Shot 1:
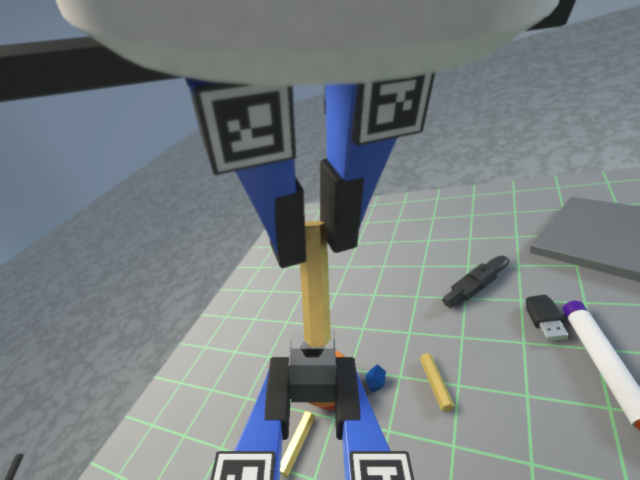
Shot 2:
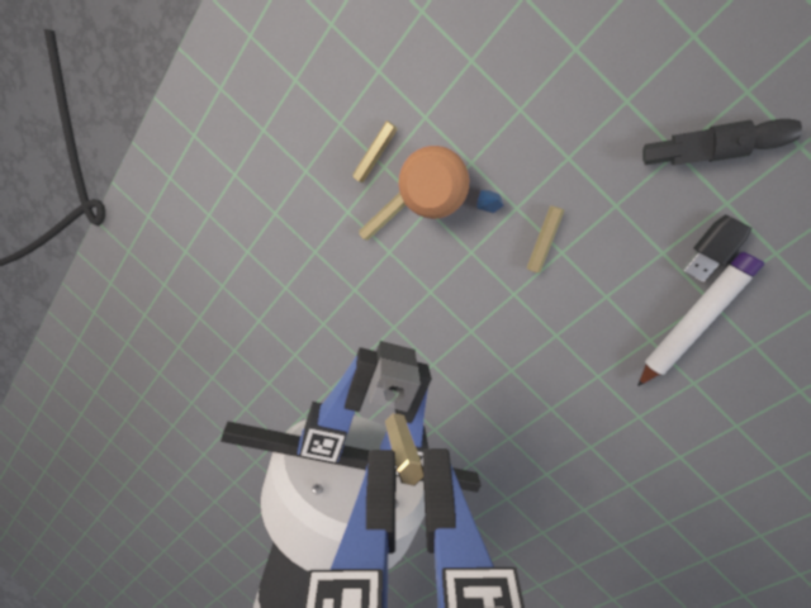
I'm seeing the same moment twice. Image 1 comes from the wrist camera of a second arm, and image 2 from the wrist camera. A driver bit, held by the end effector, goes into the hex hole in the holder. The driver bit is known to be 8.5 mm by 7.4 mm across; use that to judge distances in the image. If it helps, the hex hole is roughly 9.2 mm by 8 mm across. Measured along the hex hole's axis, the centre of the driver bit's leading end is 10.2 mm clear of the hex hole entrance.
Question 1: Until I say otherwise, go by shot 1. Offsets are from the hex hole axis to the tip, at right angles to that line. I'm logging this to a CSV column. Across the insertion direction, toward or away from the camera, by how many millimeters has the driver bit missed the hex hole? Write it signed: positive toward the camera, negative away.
5

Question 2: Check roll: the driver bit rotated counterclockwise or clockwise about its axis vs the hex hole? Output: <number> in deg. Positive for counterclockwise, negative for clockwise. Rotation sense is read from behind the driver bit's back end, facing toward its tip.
2

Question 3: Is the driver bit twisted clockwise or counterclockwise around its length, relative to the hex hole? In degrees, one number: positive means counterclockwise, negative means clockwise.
2

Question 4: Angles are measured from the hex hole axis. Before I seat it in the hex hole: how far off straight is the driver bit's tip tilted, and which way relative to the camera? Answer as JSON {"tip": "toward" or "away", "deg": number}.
{"tip": "toward", "deg": 22}

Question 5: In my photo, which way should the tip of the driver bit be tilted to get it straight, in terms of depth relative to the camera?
Away from the camera

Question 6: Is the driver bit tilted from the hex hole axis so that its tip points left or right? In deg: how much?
3° right

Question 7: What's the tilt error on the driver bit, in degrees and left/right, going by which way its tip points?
3° right
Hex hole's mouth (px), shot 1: [312, 347]
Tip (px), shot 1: [317, 341]
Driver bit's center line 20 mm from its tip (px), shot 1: [314, 283]
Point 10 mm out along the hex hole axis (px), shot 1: [312, 329]
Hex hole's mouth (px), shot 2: [394, 394]
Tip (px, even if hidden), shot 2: [395, 423]
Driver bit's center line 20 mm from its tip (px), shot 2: [402, 446]
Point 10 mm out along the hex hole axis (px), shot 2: [395, 412]
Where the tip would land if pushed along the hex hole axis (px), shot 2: [394, 404]
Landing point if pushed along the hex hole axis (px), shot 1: [317, 359]
